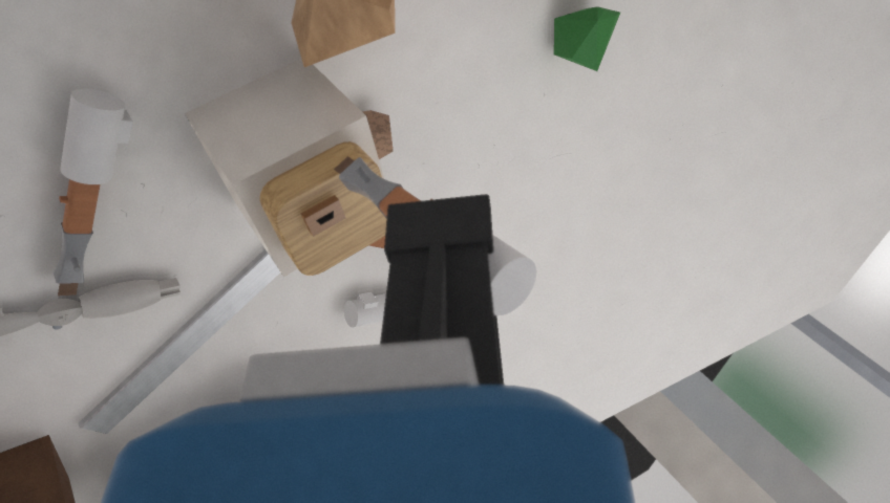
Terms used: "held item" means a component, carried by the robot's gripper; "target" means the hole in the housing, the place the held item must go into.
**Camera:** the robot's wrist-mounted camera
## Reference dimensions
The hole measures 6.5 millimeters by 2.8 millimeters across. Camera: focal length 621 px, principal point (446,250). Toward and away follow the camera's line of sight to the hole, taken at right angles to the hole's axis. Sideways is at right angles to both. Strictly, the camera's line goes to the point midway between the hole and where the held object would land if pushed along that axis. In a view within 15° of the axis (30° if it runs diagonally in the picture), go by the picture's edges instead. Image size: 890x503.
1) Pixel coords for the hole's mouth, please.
(326,218)

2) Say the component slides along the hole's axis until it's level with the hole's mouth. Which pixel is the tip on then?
(341,164)

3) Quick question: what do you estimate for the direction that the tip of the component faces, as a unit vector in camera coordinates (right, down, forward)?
[-0.59, -0.44, 0.67]

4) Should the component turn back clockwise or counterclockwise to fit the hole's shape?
clockwise

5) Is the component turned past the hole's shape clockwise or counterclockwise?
counterclockwise

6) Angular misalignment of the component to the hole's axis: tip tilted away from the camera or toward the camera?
Away

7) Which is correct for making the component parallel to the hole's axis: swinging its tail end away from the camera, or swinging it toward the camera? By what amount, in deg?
Away, 7.9 deg

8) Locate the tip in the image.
(342,165)

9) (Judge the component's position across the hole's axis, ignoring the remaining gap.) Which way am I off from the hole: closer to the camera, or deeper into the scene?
Closer to the camera.

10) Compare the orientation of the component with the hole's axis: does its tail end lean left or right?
Right

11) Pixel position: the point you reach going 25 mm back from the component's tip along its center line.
(383,194)
